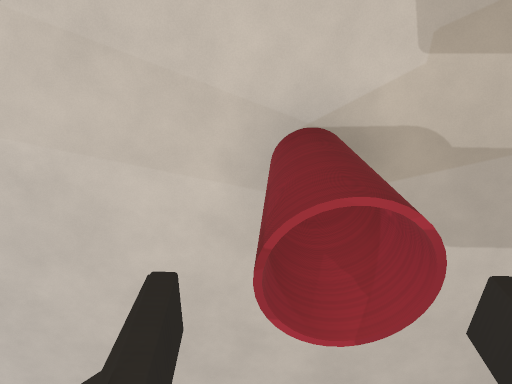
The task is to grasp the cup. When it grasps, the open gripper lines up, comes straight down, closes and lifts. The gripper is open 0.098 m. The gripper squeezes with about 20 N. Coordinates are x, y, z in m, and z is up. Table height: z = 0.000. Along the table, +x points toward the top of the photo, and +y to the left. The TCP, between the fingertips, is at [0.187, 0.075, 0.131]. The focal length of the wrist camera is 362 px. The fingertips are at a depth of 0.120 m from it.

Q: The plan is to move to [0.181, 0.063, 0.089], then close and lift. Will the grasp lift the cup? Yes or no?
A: Yes

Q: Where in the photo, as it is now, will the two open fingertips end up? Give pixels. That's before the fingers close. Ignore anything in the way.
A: [227, 242] and [448, 245]
